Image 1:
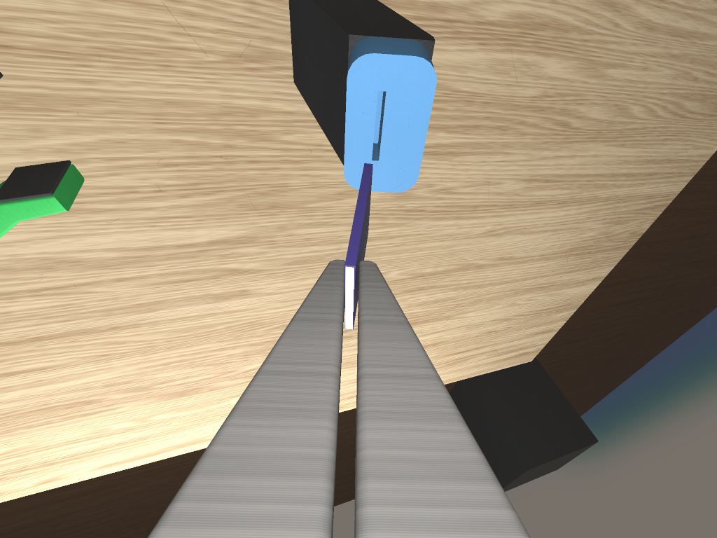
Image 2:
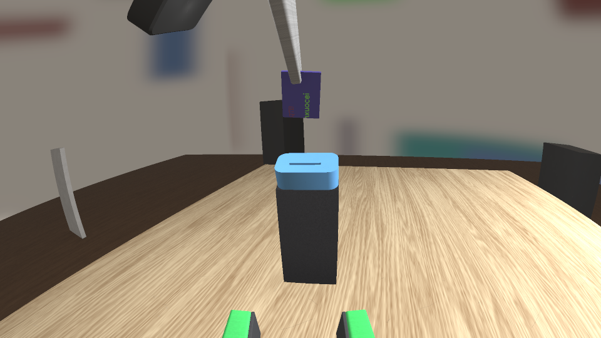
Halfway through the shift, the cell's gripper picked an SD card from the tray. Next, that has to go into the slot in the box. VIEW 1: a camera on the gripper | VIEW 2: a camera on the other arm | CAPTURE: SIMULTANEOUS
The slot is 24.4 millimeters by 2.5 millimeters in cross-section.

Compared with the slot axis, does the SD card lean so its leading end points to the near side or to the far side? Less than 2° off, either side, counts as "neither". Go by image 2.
Far side
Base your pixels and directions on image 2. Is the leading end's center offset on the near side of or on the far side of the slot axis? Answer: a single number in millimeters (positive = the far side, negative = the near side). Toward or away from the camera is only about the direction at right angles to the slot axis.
-4
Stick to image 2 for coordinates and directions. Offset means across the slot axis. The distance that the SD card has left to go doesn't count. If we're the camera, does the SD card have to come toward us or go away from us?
away from us
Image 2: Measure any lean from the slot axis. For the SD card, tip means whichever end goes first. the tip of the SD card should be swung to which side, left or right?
right
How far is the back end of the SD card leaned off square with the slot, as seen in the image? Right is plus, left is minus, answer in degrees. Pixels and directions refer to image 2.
5°
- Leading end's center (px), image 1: (366, 200)
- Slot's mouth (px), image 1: (378, 128)
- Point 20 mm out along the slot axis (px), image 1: (379, 159)
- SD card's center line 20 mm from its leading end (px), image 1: (356, 258)
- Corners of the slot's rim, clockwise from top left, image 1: (378, 90), (386, 91), (378, 160), (371, 160)
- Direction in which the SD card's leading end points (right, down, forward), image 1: [0.12, -0.77, 0.63]
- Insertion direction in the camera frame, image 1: [0.01, -0.71, 0.70]
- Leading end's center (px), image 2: (301, 117)
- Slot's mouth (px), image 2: (304, 163)
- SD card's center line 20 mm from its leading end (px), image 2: (301, 89)
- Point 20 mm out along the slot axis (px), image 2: (302, 140)
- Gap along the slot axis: 40 mm
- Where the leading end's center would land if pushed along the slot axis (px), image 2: (305, 166)
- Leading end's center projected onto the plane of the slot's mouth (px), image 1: (366, 130)
